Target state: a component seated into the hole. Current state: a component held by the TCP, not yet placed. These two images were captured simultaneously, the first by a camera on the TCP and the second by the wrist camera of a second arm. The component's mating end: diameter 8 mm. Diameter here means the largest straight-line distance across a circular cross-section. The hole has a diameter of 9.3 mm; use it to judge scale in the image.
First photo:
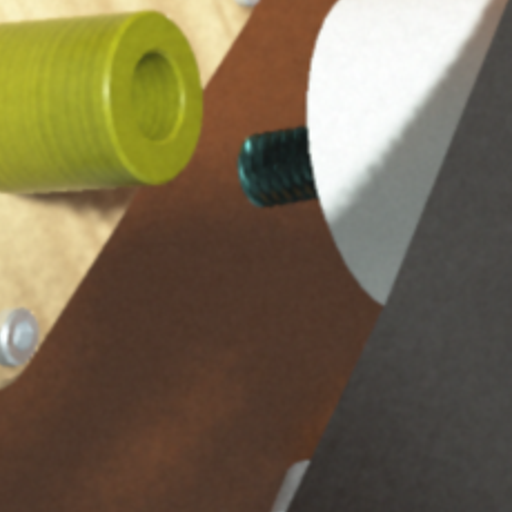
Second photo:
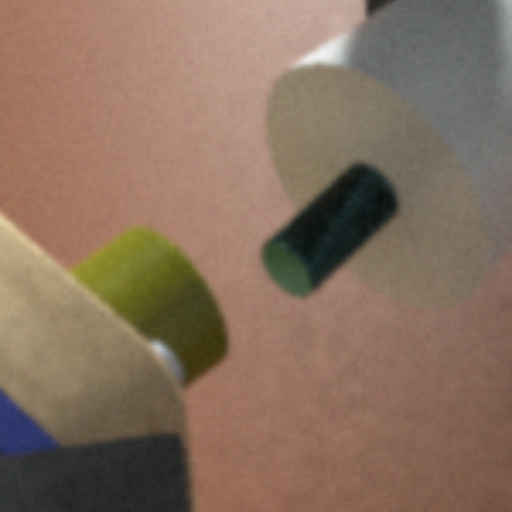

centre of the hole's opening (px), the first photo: (158, 96)
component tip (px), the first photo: (257, 171)
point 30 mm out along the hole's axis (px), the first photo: (436, 75)
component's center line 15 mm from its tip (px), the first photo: (389, 148)
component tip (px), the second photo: (285, 271)
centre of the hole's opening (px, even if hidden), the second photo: (177, 295)
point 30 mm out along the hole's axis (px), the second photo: (368, 159)
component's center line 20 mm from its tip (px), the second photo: (397, 168)
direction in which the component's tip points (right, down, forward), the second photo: [-0.65, 0.67, -0.36]
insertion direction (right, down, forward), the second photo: [-0.73, 0.60, -0.32]
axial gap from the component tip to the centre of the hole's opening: 9.2 mm
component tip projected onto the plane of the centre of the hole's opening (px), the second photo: (224, 315)
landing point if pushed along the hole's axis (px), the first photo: (174, 176)

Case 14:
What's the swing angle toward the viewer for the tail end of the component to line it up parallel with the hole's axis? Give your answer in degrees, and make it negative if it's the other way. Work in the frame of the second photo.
4

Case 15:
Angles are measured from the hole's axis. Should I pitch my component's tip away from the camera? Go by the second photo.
Yes.

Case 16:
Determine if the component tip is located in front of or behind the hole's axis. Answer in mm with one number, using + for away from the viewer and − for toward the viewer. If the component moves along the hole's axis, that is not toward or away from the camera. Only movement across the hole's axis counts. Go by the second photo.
-7.3

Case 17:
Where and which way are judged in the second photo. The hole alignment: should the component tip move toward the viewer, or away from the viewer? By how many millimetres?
7.3 mm away

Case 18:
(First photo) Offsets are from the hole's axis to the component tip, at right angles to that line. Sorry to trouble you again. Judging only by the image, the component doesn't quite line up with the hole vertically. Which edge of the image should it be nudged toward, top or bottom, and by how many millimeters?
Top, 8.4 mm

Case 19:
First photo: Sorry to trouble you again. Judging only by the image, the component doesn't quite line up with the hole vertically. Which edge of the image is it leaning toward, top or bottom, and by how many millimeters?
Bottom, 8.4 mm
